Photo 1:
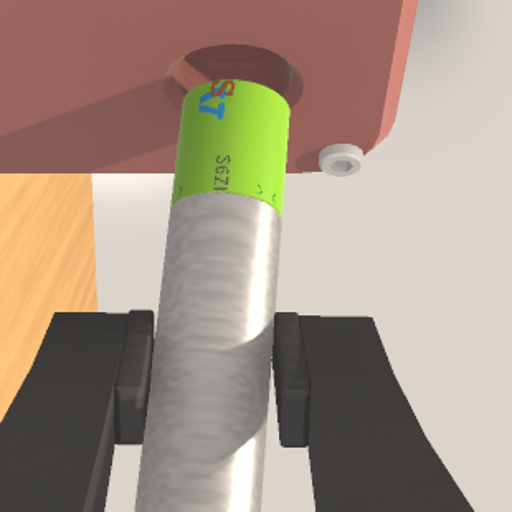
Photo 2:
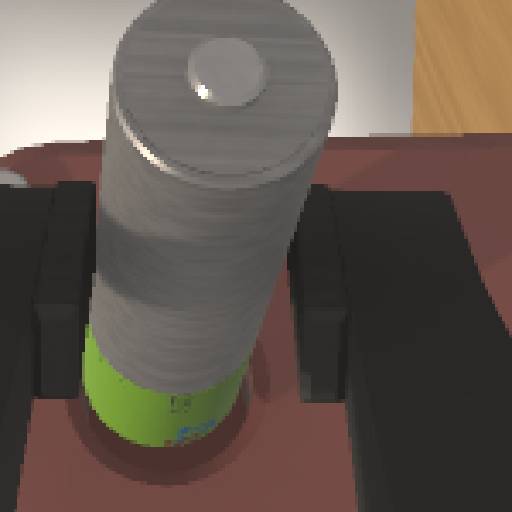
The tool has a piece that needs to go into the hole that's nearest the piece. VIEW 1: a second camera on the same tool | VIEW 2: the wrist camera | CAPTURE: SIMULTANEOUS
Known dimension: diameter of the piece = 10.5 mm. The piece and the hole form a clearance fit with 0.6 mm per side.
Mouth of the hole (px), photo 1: [233, 87]
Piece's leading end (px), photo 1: [236, 105]
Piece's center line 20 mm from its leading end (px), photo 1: [218, 295]
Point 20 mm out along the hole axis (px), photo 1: [231, 269]
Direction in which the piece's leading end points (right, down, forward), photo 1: [0.08, -0.90, 0.43]
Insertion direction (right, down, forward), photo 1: [0.01, -0.88, 0.48]
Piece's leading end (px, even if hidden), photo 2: [161, 371]
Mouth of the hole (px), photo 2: [166, 382]
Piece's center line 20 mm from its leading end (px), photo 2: [185, 264]
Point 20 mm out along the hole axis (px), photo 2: [164, 299]
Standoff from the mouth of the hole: 2.0 mm
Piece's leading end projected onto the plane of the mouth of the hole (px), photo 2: [162, 378]
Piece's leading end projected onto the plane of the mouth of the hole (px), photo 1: [236, 88]
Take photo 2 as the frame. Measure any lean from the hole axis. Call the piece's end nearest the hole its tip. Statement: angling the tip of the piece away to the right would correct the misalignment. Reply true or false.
true
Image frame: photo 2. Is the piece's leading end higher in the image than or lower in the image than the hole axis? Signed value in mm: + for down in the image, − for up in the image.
-0.3
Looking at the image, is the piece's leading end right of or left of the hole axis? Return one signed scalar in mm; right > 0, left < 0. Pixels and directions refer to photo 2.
-0.3
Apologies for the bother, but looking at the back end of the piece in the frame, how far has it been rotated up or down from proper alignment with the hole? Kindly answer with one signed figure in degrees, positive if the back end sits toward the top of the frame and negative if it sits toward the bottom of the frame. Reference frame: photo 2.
+4°
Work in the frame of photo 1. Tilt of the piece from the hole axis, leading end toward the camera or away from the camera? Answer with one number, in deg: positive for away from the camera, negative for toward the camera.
-3
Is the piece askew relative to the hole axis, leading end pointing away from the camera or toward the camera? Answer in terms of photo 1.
Toward
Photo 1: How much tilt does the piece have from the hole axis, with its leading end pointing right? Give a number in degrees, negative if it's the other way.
4
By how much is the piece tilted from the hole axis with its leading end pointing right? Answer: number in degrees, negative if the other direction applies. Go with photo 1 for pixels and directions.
4
